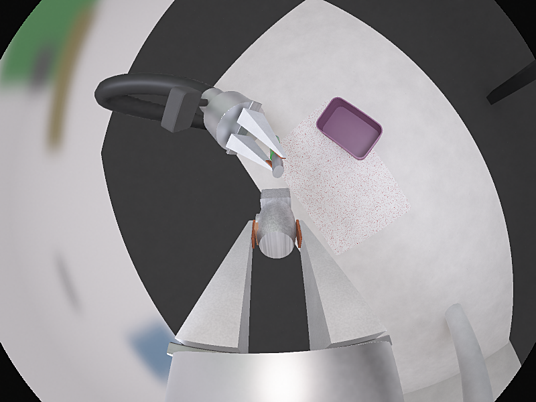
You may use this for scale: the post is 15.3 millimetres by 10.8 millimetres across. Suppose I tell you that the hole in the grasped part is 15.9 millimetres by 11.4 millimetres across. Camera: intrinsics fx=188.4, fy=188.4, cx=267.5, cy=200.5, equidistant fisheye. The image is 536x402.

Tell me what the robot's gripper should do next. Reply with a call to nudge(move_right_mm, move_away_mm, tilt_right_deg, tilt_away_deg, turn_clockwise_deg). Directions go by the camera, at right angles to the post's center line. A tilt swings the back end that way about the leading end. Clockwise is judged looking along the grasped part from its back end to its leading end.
nudge(4.5, -2.3, 2, 0, 29)
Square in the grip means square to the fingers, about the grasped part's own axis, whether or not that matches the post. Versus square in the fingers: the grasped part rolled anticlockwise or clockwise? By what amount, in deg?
4 deg anticlockwise
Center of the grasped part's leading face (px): (276, 202)
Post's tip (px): (278, 171)
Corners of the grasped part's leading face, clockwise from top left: (261, 189), (289, 187), (290, 214), (264, 215)
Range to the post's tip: 20.4 cm
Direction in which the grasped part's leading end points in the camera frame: [0.04, -0.55, 0.83]
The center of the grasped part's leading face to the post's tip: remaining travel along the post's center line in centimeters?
Can't tell exactly from this far: roughly 3.8 to 6 cm. A closer look would help.
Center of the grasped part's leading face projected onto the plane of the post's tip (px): (274, 174)
